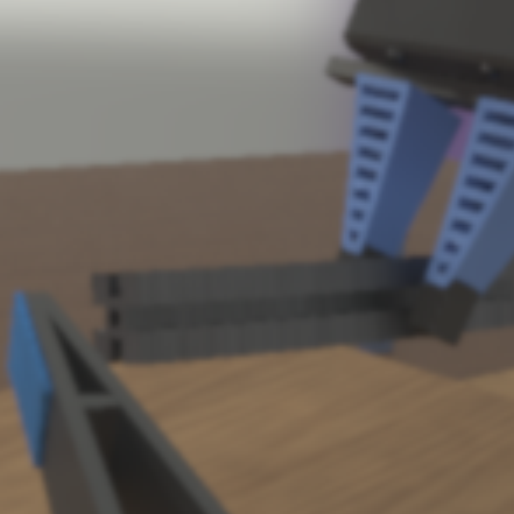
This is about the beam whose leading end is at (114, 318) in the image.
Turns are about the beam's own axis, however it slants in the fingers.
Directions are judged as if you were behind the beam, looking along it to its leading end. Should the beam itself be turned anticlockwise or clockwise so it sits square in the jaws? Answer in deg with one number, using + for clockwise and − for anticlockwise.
-16.5
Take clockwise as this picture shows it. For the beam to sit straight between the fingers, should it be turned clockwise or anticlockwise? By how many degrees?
16.5° clockwise
